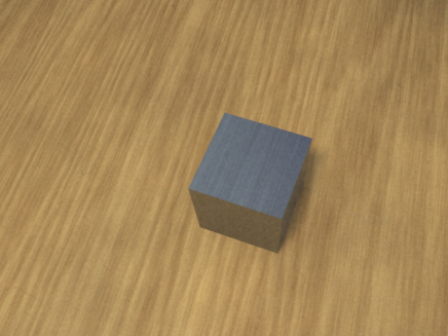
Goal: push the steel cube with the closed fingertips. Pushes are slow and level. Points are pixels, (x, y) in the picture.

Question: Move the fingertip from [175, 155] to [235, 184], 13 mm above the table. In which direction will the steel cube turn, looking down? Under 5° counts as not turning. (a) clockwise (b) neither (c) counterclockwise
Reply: b
